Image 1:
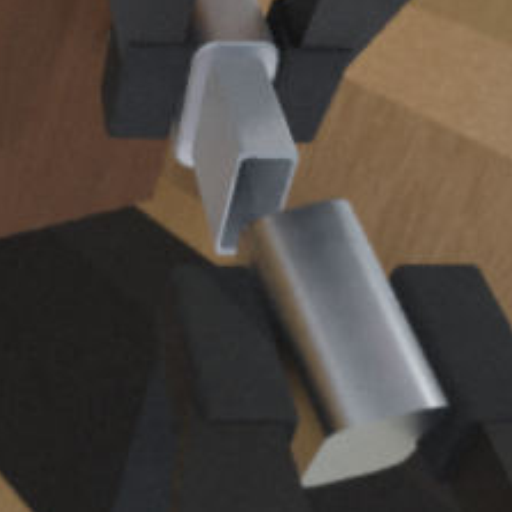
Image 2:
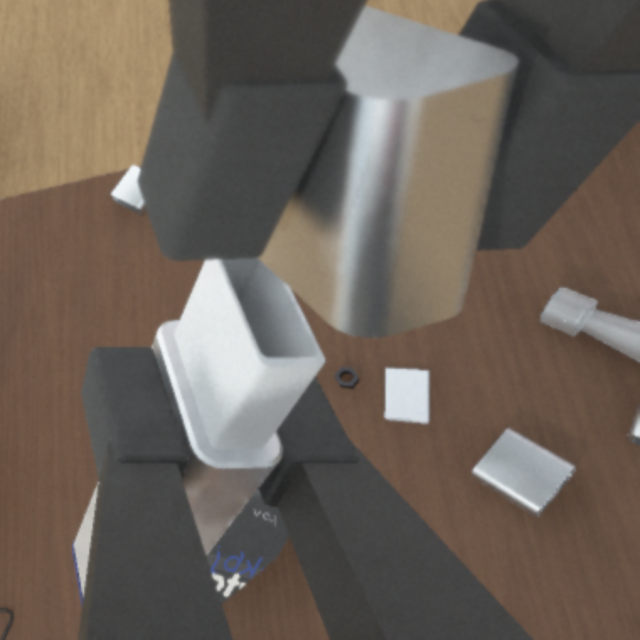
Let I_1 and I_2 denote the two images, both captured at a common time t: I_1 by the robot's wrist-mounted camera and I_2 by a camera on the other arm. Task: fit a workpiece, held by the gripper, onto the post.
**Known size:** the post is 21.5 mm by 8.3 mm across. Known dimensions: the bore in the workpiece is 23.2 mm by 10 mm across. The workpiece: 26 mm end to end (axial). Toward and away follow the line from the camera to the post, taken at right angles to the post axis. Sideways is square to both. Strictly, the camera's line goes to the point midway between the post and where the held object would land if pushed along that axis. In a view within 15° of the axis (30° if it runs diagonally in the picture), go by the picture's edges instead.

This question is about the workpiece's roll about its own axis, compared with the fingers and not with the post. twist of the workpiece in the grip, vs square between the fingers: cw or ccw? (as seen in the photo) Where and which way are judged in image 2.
ccw
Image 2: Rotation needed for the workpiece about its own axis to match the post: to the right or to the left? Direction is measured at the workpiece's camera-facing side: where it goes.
Left
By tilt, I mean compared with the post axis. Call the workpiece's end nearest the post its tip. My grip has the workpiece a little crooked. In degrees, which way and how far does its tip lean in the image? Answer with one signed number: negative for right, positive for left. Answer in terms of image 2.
-19°
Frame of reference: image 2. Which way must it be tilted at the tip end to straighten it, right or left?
left
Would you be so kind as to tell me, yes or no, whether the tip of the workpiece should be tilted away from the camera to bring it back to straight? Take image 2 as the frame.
Yes
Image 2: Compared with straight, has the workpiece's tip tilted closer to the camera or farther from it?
Closer to the camera.
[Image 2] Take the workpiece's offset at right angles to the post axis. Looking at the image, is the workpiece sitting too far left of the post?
No
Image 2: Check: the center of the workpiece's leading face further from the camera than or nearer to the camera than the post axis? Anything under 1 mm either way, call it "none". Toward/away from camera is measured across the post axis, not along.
Nearer
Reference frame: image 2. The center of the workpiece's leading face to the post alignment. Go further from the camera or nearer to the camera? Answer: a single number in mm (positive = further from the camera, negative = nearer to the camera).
3.9
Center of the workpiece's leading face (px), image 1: (282, 253)
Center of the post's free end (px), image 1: (255, 205)
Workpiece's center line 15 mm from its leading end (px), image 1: (329, 361)
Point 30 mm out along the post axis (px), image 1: (308, 380)
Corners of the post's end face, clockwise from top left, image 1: (239, 150), (300, 151), (268, 255), (213, 254)
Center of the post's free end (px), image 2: (264, 298)
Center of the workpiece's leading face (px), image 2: (330, 258)
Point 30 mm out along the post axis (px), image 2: (362, 119)
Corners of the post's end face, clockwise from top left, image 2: (209, 241), (266, 240), (328, 365), (262, 367)
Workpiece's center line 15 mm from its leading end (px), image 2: (341, 142)
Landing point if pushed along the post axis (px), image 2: (285, 333)
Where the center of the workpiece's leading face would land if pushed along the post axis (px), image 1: (258, 177)
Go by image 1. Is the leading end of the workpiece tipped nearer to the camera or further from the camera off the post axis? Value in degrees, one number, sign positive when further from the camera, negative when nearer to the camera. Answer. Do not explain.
-18
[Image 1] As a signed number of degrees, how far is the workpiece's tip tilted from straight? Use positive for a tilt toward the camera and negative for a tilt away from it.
+18°
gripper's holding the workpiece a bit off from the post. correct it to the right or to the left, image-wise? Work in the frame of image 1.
to the left
